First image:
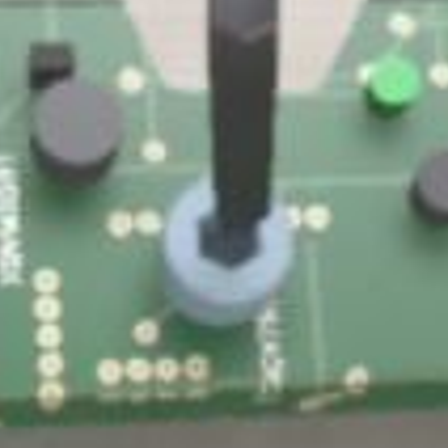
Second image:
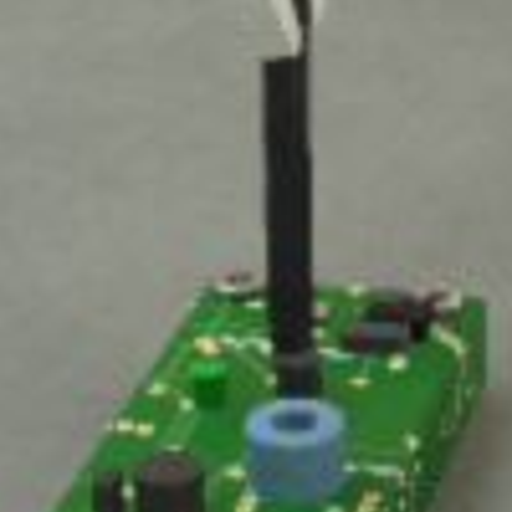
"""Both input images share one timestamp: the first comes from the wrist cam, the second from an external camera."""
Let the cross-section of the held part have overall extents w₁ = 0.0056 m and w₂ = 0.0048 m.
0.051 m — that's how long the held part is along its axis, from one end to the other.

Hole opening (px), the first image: (229, 237)
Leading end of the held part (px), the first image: (242, 202)
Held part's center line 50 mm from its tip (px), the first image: (243, 6)
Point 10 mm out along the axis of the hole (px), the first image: (241, 201)
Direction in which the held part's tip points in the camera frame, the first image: [-0.09, 0.24, 0.97]
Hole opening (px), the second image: (294, 419)
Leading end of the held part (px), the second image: (291, 345)
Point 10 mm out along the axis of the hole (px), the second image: (292, 342)
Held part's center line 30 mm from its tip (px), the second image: (285, 115)
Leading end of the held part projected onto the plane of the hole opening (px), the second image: (294, 419)
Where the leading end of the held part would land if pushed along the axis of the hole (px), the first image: (230, 235)
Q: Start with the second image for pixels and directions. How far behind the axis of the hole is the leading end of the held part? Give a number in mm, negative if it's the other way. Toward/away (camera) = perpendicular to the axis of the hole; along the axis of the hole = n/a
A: 0.1
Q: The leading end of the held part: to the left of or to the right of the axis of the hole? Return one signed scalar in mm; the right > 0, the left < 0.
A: -0.1
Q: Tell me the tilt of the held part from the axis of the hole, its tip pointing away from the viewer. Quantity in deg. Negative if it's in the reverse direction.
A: 7
